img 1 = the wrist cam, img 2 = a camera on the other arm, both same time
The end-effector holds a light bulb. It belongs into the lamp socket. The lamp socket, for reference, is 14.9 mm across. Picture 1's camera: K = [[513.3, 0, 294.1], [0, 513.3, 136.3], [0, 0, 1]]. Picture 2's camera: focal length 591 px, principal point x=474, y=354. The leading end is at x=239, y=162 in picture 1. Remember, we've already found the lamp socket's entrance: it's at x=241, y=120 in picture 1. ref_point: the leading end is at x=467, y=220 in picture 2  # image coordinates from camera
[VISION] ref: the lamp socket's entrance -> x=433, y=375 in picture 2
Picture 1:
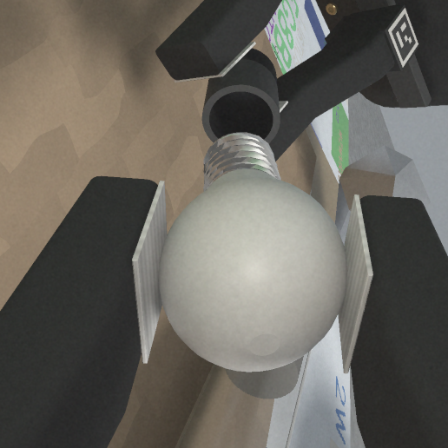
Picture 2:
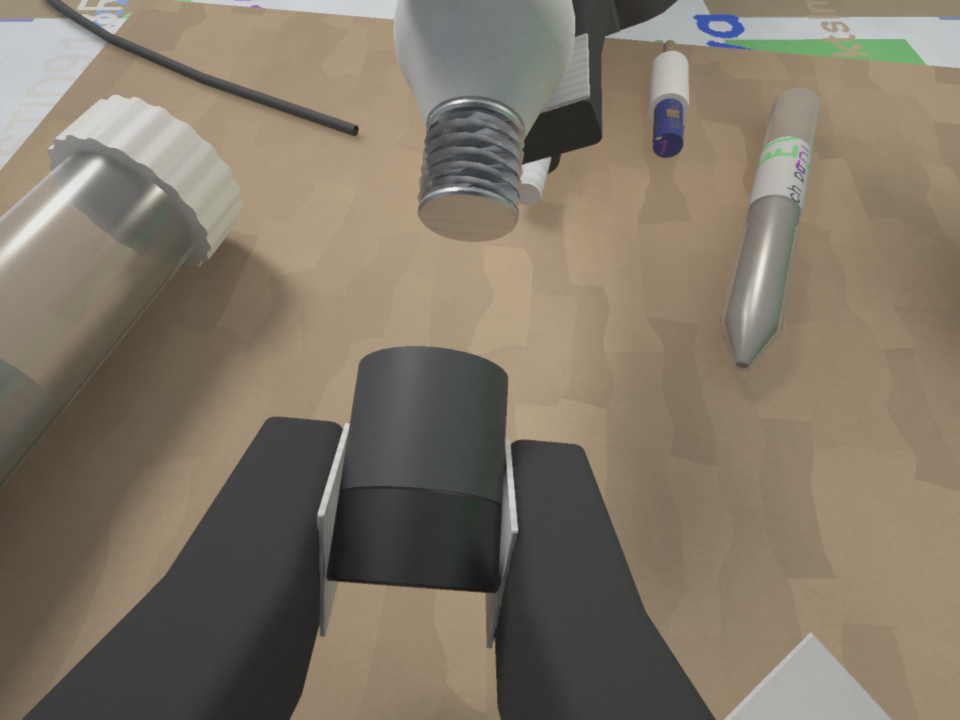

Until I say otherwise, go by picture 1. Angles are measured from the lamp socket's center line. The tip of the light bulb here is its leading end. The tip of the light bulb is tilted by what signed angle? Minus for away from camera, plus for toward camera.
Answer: -3°
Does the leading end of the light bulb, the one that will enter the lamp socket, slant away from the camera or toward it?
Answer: away
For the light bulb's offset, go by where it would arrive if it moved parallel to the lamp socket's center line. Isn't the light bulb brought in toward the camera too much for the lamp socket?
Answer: Yes
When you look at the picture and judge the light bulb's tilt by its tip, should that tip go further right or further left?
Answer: The tip should go further right.
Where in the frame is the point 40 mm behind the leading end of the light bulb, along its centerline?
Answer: x=261, y=323
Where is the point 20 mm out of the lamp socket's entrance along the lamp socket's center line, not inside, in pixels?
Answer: x=238, y=168
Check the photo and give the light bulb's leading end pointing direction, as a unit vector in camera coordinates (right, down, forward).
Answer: [-0.16, -0.46, 0.87]
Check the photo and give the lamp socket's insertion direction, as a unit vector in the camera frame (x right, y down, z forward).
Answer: [-0.07, -0.51, 0.86]
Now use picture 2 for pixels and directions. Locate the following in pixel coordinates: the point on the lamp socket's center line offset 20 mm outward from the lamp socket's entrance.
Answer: x=448, y=235
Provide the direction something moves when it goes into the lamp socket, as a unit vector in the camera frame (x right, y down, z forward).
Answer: [-0.07, 0.92, -0.38]
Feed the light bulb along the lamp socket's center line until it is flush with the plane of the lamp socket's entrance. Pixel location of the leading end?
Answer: x=453, y=373
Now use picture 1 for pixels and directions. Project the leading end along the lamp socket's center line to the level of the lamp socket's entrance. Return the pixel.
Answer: x=241, y=109
